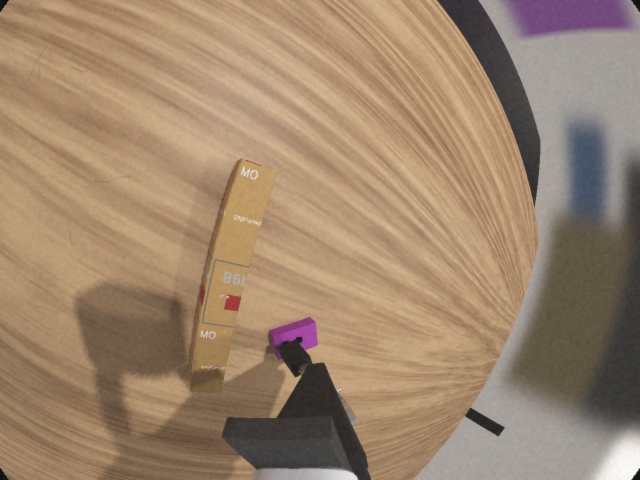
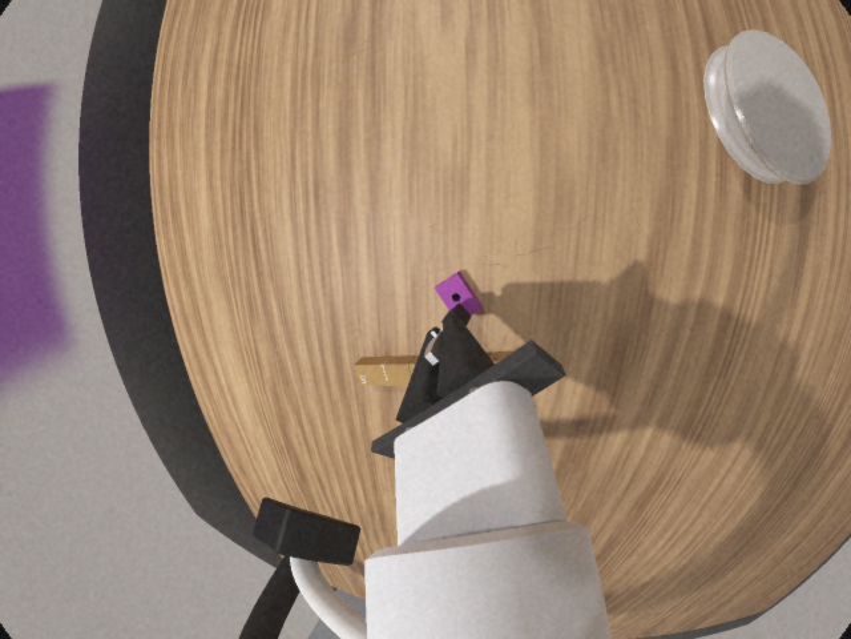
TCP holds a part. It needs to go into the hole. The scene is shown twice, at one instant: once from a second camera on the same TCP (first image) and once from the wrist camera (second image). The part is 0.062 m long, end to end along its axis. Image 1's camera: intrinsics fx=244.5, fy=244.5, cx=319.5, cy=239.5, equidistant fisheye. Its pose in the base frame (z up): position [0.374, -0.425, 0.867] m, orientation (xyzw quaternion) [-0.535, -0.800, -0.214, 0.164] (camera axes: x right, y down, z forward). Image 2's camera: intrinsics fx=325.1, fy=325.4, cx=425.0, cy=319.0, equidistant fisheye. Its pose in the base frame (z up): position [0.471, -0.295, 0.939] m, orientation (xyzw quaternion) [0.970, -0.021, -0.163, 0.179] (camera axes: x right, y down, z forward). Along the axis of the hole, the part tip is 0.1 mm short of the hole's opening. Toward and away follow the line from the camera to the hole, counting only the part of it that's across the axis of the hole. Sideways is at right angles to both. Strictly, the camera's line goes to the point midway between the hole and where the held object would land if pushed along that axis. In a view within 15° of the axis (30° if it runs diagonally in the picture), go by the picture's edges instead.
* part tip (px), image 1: (284, 343)
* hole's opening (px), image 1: (298, 340)
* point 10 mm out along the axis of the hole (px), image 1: (306, 349)
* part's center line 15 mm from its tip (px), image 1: (296, 358)
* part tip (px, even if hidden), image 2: (462, 310)
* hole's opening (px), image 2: (456, 297)
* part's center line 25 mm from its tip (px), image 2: (452, 326)
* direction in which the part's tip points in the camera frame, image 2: [0.31, -0.35, 0.88]
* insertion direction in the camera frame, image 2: [0.31, -0.35, 0.88]
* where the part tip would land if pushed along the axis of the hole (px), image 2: (462, 310)
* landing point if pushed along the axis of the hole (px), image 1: (284, 343)
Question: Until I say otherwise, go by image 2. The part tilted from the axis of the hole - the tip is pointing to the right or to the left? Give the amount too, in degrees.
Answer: 0°
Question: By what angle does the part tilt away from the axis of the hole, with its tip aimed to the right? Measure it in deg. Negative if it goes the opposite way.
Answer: 0
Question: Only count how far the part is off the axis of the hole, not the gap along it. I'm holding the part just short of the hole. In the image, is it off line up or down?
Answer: down
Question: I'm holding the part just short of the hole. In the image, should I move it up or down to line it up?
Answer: up
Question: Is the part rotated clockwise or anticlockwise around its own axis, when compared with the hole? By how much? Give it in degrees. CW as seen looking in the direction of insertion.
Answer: Unclear from this view: somewhere between 3° anticlockwise and 37° anticlockwise. A closer look or another angle would help.
